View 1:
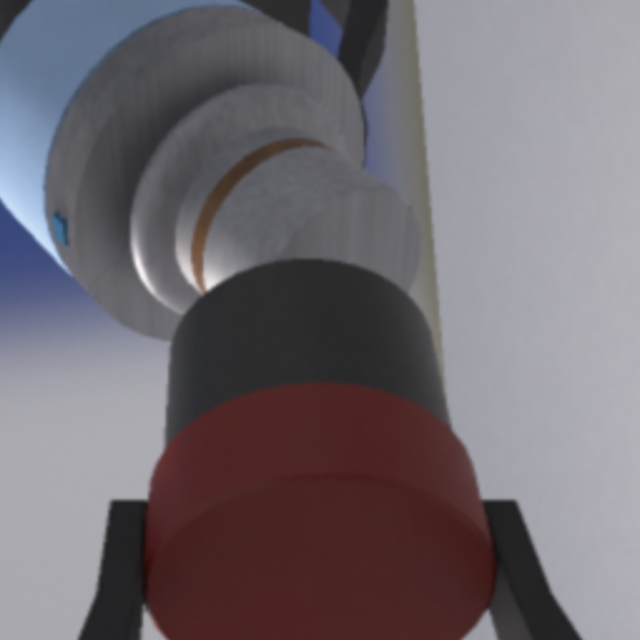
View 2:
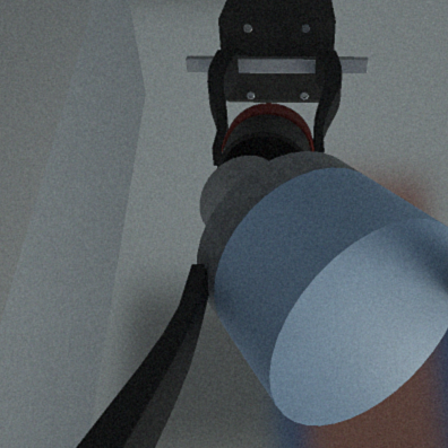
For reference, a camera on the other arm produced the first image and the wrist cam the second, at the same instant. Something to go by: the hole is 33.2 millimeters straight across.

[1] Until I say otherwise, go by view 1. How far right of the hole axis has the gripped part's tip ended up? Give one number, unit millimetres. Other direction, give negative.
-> +7
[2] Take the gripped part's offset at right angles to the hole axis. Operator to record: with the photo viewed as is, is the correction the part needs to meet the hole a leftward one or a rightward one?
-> Leftward
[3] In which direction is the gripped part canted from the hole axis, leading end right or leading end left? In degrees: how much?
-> right, 32°
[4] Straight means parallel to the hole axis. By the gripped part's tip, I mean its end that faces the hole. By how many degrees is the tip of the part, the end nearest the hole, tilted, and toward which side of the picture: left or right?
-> 32° to the right
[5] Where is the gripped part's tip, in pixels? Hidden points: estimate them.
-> (343, 282)
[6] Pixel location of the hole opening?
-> (301, 364)
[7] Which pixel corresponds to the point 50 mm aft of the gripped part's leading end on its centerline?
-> (178, 155)
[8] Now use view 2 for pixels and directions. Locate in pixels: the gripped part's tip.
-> (240, 195)
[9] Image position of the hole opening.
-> (264, 177)
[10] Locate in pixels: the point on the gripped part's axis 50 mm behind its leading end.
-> (321, 273)
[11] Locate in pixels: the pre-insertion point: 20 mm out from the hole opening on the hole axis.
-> (260, 199)
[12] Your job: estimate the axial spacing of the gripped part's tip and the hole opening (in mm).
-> 18 mm
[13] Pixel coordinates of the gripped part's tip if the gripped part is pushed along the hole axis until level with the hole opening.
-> (245, 176)
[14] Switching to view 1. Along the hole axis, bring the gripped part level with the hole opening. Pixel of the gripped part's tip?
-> (354, 362)
